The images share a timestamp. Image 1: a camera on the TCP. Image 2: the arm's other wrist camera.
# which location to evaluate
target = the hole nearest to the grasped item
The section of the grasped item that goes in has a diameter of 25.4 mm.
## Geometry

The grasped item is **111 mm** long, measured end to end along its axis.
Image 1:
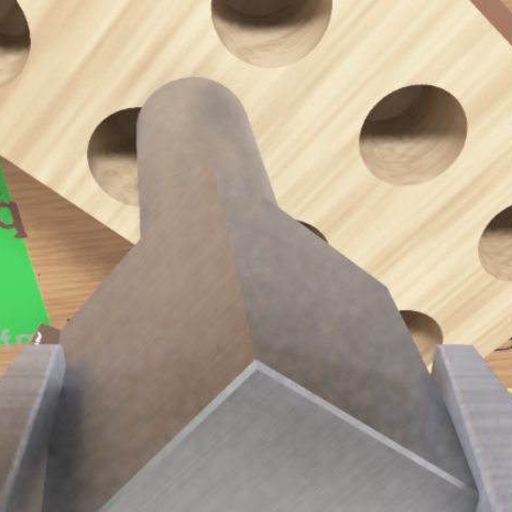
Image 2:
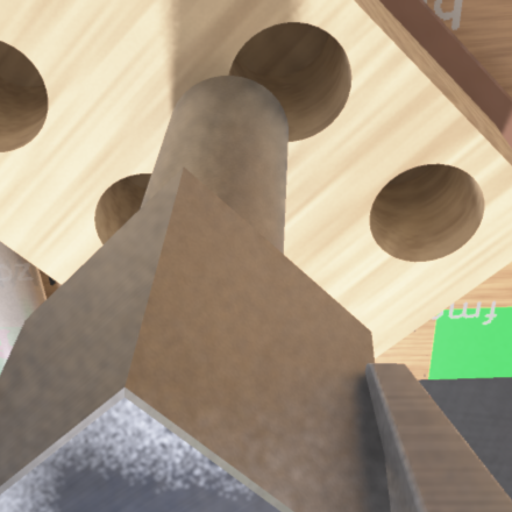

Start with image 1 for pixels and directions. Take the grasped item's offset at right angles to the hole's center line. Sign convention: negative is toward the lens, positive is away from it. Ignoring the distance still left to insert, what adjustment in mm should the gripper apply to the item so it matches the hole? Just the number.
10.5
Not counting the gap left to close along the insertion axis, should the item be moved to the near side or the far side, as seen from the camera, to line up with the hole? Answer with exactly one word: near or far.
far
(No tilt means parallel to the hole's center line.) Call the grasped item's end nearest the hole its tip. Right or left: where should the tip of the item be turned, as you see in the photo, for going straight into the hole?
right
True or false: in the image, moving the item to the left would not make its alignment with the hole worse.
True
